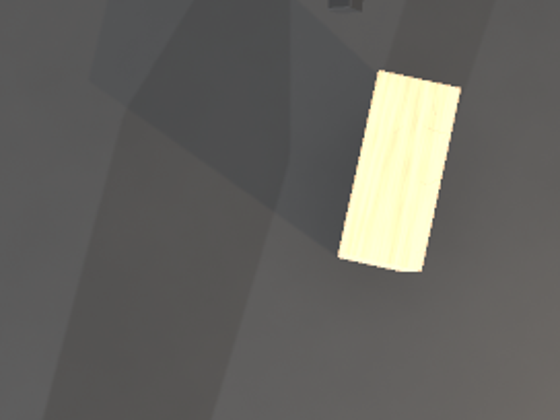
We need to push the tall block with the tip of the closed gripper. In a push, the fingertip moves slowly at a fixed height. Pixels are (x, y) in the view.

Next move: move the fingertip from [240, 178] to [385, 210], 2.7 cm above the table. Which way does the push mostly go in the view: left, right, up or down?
right

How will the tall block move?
It slides, and turns counterclockwise by about 25° (seen from above).
